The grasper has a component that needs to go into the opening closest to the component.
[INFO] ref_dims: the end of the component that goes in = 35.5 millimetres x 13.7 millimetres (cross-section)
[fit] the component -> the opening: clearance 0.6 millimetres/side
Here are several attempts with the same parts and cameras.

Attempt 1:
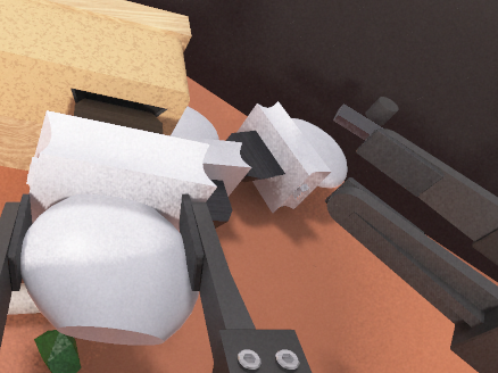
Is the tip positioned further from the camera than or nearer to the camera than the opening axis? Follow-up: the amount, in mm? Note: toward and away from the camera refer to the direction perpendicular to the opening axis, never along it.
Nearer, 0.3 mm
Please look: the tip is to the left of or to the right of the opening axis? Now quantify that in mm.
Right, 0.1 mm
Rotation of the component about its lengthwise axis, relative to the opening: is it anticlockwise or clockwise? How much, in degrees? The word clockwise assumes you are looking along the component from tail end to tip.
0°
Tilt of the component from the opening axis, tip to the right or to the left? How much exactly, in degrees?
0°
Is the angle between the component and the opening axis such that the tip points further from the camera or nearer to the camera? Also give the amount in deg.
0°
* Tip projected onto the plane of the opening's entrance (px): (114, 112)

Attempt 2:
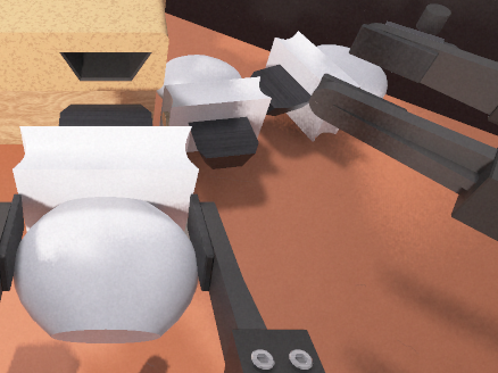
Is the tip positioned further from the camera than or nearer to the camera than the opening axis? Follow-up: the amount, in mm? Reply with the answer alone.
0.0 mm
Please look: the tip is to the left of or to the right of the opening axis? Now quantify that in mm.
0.0 mm
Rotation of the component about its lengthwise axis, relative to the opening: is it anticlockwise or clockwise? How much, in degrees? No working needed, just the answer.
0°
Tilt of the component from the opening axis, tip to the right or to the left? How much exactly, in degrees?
0°
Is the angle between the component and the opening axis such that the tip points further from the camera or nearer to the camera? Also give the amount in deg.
0°
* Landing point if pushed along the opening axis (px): (105, 67)

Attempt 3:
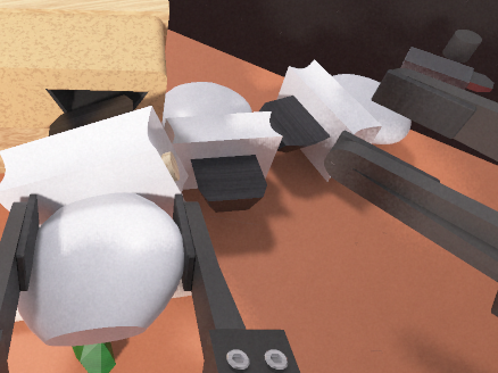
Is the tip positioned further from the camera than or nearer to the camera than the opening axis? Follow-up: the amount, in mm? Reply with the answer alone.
Further, 2.9 mm
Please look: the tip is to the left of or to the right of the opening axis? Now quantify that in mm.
Right, 0.3 mm
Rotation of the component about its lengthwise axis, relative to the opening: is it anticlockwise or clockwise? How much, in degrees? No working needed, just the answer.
Anticlockwise, 24°
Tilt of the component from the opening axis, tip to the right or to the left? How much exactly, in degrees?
Left, 2°
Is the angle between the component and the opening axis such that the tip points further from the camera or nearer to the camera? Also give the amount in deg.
0°
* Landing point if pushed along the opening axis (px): (97, 110)

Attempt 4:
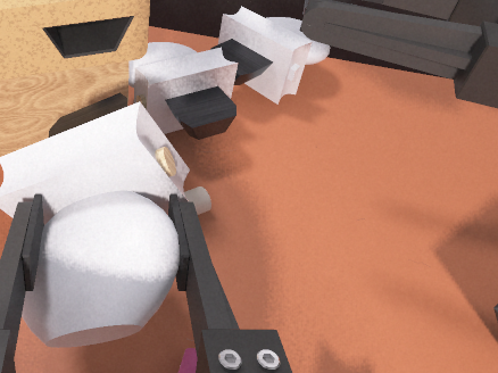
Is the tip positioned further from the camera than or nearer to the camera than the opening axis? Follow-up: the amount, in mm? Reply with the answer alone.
Further, 13.2 mm
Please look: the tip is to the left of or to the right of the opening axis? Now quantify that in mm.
Left, 8.7 mm
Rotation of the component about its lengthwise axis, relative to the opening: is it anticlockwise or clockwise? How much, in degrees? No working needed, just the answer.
Anticlockwise, 30°
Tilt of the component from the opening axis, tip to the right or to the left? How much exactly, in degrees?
Right, 15°
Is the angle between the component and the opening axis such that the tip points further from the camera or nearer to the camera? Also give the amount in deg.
Nearer, 2°
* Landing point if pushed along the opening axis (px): (80, 68)

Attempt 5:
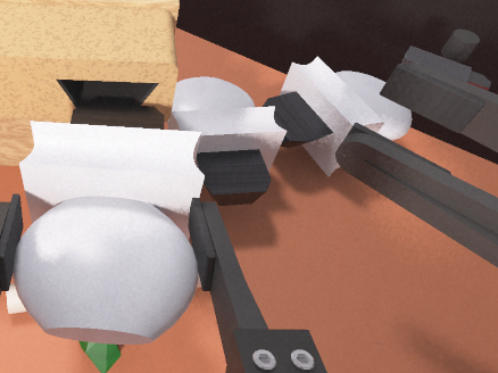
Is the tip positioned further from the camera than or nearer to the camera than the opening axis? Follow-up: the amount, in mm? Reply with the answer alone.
Further, 5.1 mm
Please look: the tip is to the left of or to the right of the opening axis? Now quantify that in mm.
Right, 5.2 mm
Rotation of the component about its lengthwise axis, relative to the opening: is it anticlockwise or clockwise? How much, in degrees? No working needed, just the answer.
Anticlockwise, 1°
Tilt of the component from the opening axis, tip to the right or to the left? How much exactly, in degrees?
Right, 3°
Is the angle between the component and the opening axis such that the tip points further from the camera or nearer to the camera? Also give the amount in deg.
0°
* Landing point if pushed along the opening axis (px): (119, 106)
